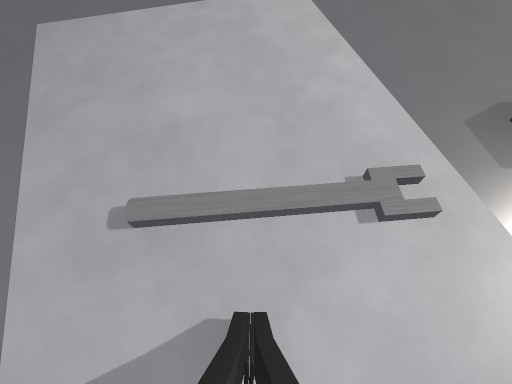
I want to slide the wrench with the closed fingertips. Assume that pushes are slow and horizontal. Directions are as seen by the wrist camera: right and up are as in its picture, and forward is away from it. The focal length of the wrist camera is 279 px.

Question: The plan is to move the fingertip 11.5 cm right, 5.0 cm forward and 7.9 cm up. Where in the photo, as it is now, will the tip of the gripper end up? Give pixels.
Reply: (406, 188)

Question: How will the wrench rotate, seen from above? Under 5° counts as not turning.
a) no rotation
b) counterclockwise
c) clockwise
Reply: b

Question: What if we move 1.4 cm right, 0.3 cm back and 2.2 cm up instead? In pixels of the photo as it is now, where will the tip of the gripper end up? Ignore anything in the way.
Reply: (274, 291)

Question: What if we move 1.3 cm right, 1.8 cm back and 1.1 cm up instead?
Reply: (275, 322)
